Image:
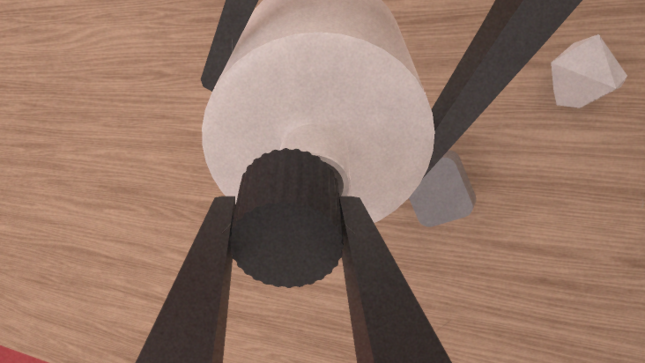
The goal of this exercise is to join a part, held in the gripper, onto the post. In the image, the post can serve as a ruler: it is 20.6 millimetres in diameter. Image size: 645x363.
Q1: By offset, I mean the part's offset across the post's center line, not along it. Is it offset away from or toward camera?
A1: Away

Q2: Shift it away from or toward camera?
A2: Toward
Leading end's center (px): (288, 190)
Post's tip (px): (312, 186)
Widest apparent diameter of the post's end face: 73 px
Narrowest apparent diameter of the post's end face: 60 px
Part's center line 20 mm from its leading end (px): (286, 238)
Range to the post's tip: 13.3 cm
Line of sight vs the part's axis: 35 degrees
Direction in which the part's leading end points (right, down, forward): [0.10, -0.58, 0.81]
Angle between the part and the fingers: 3 degrees
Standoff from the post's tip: 1.4 mm
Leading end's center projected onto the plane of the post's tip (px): (289, 187)
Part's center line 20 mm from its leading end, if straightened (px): (283, 238)
